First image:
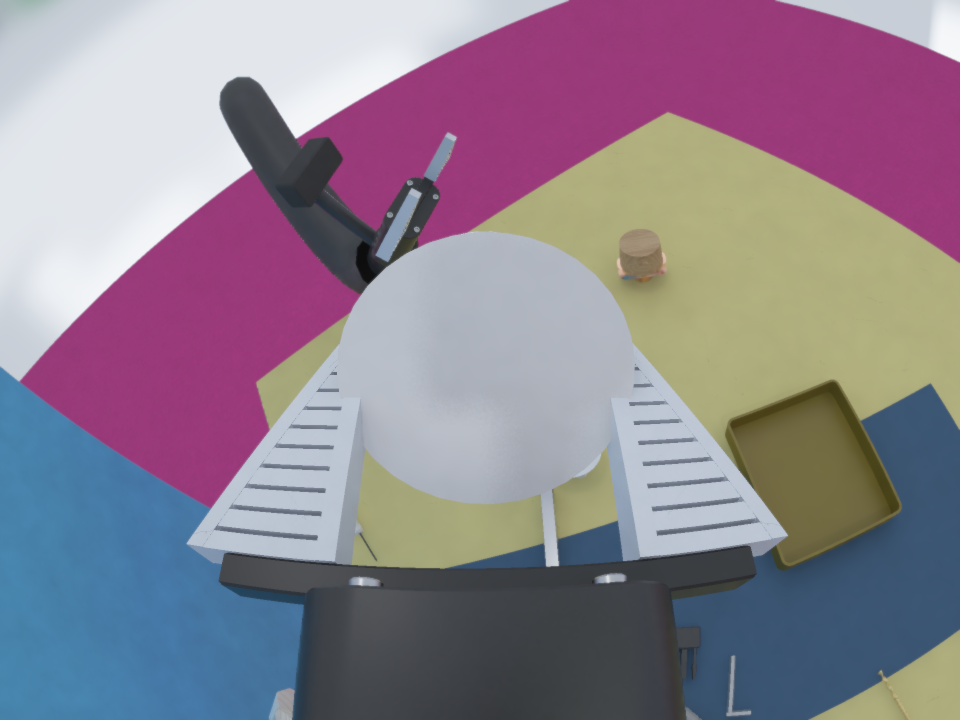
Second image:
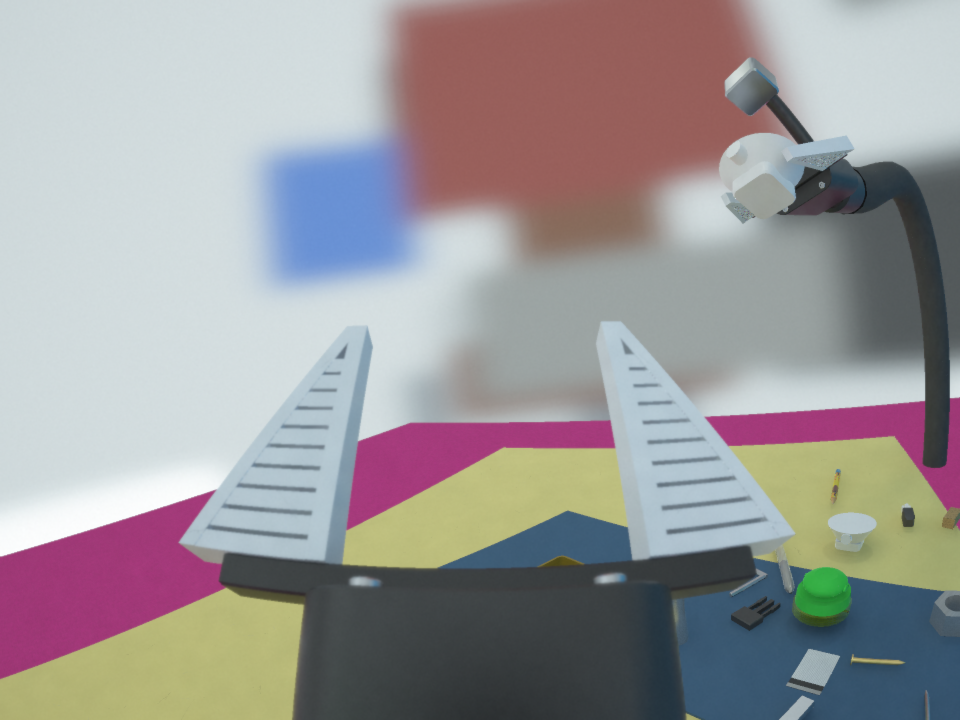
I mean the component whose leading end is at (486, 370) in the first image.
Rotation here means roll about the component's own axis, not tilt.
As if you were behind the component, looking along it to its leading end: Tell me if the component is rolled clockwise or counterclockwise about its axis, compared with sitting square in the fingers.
counterclockwise
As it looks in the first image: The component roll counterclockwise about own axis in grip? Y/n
yes
